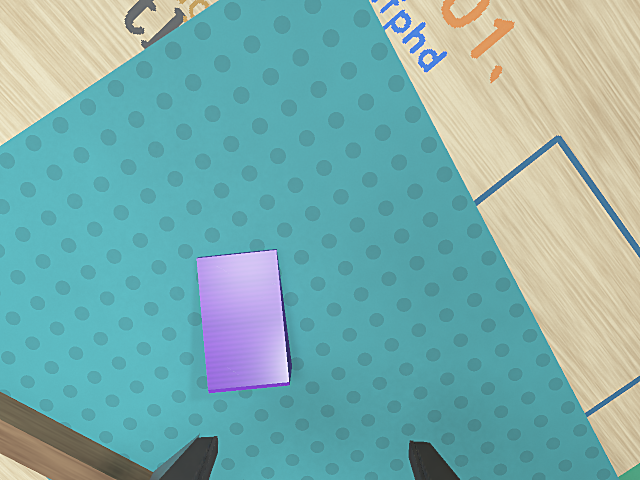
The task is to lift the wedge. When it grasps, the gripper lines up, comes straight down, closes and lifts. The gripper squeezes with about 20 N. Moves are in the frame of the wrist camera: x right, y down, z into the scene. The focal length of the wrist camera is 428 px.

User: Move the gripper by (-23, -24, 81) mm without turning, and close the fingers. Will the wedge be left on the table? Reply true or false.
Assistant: true

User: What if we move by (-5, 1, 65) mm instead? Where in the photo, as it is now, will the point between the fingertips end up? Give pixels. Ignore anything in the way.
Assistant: (305, 385)

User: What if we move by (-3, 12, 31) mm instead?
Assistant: (307, 438)

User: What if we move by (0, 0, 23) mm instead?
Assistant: (314, 417)

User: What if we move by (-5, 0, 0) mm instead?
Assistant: (299, 445)

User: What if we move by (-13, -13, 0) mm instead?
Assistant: (276, 408)

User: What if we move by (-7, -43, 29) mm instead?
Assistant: (297, 309)
